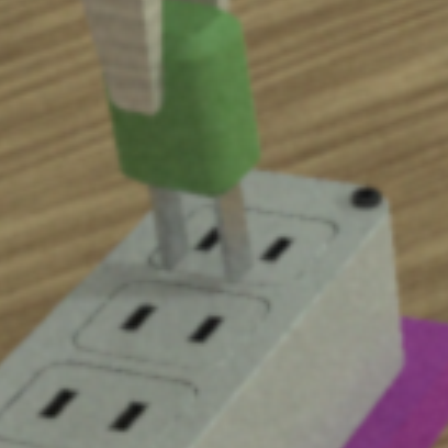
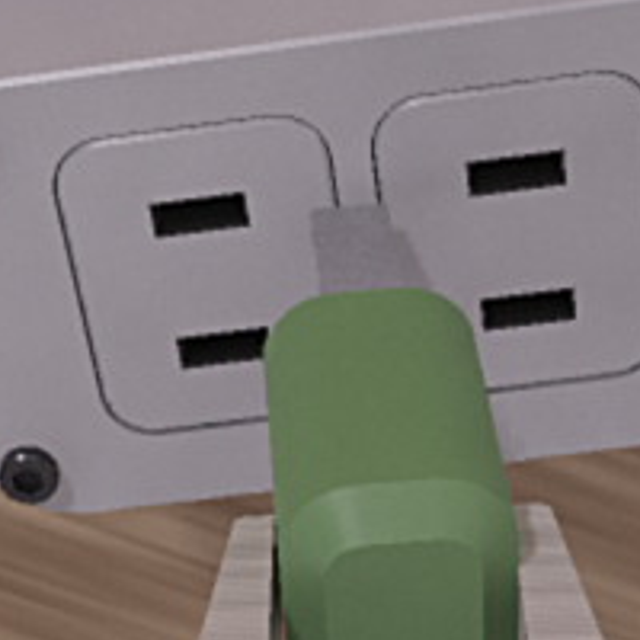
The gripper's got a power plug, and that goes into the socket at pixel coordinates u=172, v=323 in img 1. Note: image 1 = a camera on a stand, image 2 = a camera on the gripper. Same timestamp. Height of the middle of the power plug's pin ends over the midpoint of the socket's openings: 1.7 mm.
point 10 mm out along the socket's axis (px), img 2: x=533, y=303
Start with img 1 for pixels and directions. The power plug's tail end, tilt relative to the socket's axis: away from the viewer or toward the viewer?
toward
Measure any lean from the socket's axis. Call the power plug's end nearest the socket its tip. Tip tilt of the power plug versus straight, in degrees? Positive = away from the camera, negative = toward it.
+2°
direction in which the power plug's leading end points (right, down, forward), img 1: [0.08, 0.89, 0.45]
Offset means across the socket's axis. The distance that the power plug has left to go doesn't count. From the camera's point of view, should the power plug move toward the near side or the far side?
Toward the near side.
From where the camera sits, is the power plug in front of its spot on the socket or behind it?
behind
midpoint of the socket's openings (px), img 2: x=522, y=242
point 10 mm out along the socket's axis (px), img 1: x=165, y=271
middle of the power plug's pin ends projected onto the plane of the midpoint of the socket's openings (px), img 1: x=209, y=278
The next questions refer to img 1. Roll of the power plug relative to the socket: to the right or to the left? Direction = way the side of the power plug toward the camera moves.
left
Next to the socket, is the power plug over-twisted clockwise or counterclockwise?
clockwise
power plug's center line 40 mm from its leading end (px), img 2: x=394, y=566
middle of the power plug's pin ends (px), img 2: x=352, y=281
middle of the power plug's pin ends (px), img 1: x=208, y=269
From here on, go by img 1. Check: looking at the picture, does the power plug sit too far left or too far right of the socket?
Too far right
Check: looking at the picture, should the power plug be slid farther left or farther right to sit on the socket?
Farther left
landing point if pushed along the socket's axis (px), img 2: x=351, y=271
